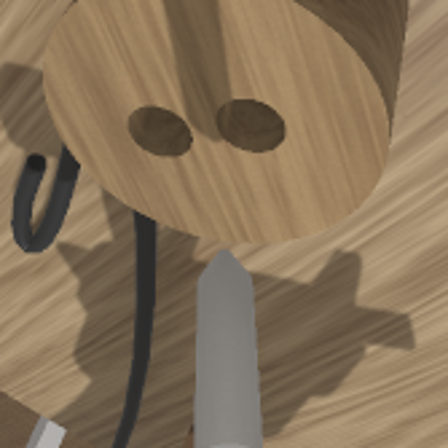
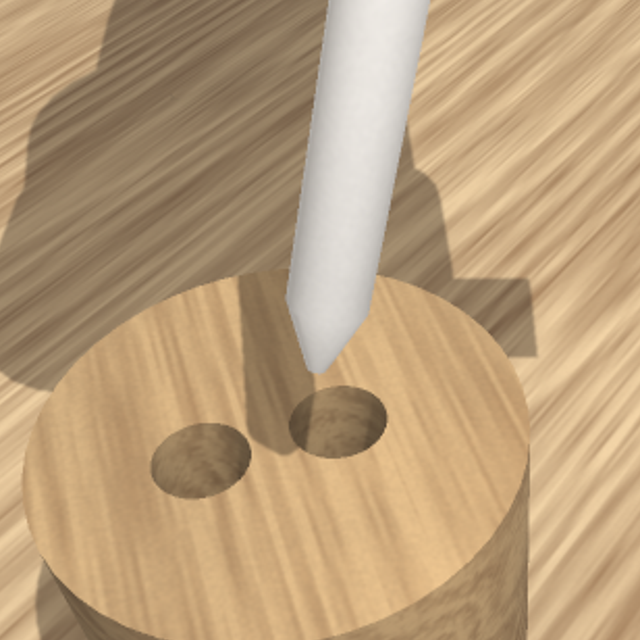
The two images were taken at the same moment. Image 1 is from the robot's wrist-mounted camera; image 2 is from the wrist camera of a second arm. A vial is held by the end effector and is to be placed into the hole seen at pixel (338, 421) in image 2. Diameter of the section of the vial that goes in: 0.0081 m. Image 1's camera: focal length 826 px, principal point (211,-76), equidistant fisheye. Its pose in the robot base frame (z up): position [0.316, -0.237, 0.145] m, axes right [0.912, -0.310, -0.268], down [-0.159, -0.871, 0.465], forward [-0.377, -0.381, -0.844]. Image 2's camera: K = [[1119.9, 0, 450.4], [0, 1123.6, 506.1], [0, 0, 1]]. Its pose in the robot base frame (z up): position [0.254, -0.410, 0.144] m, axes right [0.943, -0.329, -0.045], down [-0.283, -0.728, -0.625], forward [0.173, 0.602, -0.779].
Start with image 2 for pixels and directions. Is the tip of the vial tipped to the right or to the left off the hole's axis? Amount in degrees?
left, 17°
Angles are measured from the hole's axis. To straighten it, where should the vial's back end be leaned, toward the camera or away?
It should be leaned toward the camera.
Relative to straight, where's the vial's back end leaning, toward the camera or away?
It's leaning away from the camera.
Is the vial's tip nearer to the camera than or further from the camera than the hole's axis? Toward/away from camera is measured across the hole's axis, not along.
nearer
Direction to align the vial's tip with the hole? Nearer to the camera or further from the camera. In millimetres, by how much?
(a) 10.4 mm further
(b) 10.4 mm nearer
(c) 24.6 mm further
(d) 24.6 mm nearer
a
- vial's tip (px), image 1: (224,254)
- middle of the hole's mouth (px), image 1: (250,126)
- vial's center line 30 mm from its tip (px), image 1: (227,396)
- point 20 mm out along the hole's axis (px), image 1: (218,215)
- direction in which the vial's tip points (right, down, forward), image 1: [0.00, -0.27, 0.96]
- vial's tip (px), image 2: (316,368)
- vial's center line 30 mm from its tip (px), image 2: (368,66)
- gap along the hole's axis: 18.9 mm
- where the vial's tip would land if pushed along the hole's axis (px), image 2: (339,488)
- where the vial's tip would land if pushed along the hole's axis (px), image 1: (253,171)
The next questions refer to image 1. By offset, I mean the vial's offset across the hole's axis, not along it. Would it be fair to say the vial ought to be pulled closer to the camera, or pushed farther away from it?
pulled
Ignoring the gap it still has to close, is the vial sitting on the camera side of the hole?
No
